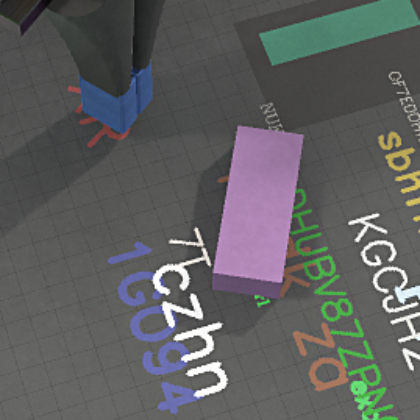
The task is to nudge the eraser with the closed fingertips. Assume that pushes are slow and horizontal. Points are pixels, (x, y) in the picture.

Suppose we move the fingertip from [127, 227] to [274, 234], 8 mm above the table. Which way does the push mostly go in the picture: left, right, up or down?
right

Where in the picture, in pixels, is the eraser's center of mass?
[258, 211]

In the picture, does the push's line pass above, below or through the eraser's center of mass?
Below it

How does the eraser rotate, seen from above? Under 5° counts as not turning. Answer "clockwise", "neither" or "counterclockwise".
counterclockwise
